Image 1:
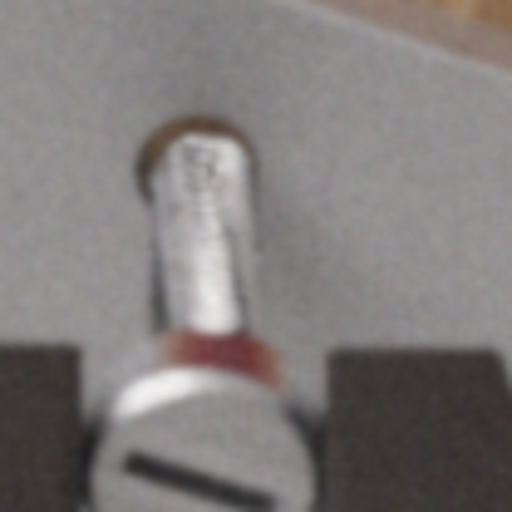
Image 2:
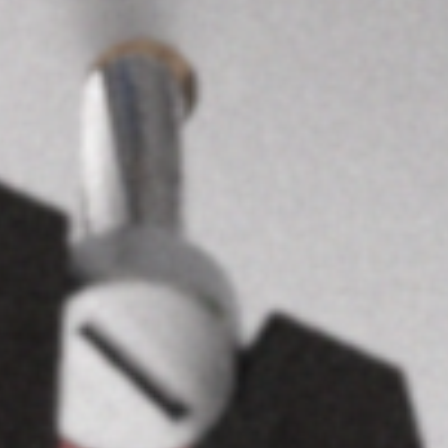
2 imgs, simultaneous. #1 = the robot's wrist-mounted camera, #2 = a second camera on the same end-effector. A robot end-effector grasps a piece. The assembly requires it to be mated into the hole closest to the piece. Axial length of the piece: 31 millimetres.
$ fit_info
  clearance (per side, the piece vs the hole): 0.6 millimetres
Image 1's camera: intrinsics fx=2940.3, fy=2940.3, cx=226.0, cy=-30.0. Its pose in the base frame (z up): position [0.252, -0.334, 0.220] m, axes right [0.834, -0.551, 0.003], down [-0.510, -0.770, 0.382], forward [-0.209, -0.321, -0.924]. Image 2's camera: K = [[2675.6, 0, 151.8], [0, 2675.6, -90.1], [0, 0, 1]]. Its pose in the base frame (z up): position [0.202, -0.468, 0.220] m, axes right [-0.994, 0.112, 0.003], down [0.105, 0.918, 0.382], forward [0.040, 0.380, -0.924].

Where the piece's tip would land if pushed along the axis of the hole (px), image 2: (134, 87)
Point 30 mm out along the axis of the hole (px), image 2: (142, 349)
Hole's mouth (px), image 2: (142, 90)
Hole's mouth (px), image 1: (197, 171)
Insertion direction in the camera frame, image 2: [0.00, -0.38, 0.92]
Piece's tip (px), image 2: (134, 94)
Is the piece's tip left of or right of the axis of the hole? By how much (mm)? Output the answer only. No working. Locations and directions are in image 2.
0 mm
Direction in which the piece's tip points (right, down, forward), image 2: [0.00, -0.38, 0.92]
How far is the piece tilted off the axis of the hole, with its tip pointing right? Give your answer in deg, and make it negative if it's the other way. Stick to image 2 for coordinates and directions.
0
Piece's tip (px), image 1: (206, 180)
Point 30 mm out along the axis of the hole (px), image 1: (192, 456)
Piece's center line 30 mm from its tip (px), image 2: (133, 356)
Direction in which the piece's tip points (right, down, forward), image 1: [0.00, -0.38, 0.92]
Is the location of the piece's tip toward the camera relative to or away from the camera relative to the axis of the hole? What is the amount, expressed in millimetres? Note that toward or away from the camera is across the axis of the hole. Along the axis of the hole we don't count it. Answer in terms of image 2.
0 mm
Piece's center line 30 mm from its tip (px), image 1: (203, 469)
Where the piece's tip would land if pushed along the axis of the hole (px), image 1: (206, 172)
